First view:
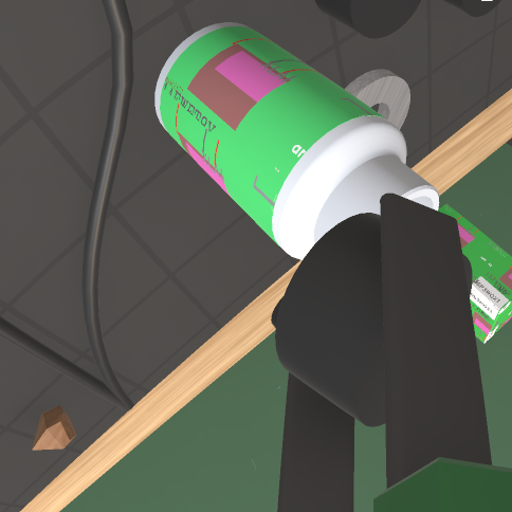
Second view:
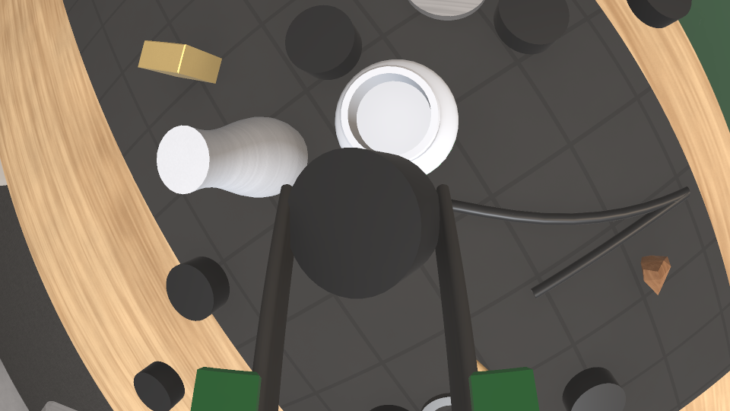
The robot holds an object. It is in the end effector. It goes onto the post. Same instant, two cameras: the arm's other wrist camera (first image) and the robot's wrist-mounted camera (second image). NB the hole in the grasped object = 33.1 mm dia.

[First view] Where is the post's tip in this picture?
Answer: (397, 238)
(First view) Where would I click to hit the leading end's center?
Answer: (340, 296)
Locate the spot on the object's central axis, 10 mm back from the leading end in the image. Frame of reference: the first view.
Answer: (378, 319)
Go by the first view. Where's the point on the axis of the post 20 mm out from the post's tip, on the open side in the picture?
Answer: (455, 288)
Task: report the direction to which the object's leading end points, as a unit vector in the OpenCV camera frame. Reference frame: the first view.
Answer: [-0.77, -0.43, 0.47]
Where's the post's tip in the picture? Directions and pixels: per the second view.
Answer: (388, 114)
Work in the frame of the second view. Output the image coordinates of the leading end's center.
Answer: (379, 217)
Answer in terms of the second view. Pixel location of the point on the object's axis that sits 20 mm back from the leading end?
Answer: (347, 224)
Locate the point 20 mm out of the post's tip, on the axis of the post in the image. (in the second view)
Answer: (379, 106)
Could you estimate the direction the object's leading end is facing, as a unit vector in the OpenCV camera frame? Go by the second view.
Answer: [0.42, -0.06, 0.90]
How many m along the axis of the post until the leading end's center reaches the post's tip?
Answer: 0.009 m
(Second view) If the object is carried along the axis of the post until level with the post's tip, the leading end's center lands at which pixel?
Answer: (384, 212)
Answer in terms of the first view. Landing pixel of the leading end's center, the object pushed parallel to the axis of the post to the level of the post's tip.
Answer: (311, 268)
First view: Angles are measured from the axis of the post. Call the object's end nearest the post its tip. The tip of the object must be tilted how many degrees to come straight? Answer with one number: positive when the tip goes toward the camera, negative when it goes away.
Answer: +7°
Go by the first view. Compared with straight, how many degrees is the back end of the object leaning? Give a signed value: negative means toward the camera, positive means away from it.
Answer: -7°
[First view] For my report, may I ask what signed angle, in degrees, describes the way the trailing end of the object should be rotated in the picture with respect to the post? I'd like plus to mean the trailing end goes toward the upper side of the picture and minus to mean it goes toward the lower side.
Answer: -13°
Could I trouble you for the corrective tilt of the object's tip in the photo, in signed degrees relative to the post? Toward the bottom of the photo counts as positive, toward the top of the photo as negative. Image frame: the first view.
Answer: -13°
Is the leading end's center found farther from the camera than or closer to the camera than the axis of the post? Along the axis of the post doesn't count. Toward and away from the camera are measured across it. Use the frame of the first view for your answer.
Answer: Closer
